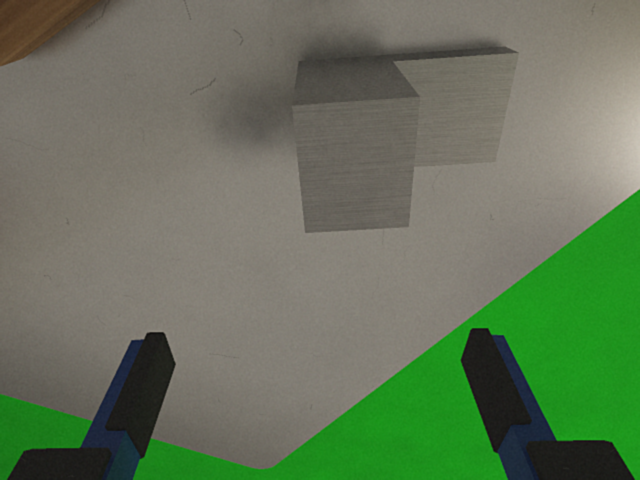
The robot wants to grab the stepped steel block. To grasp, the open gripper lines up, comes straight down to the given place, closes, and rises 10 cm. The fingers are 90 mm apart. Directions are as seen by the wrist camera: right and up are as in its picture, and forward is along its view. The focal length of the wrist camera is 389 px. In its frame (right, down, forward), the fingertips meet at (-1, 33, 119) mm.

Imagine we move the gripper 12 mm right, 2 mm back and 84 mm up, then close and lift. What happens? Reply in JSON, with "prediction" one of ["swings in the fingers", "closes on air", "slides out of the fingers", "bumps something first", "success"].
{"prediction": "success"}

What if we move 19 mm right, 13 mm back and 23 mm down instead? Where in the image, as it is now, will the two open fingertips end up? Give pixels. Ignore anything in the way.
(222, 444) and (551, 439)

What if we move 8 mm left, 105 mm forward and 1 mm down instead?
(226, 300) and (382, 298)

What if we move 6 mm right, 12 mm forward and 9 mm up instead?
(201, 312) and (468, 308)

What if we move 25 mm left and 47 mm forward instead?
(155, 317) and (365, 314)
